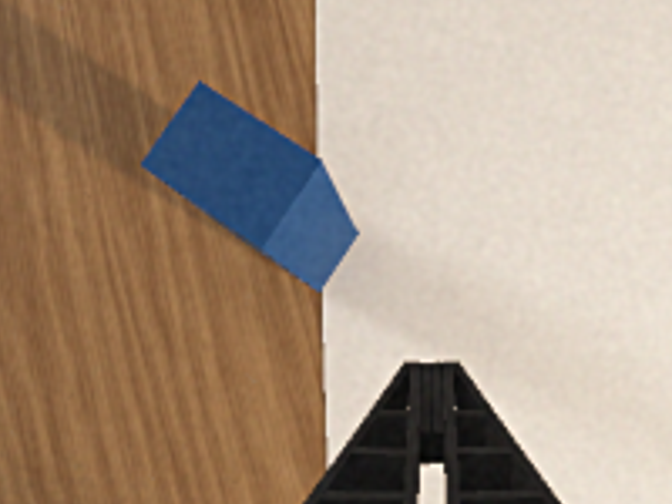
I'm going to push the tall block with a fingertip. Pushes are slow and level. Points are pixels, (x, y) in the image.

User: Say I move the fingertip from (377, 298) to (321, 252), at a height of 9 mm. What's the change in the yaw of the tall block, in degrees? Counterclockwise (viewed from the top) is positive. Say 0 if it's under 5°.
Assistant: 0
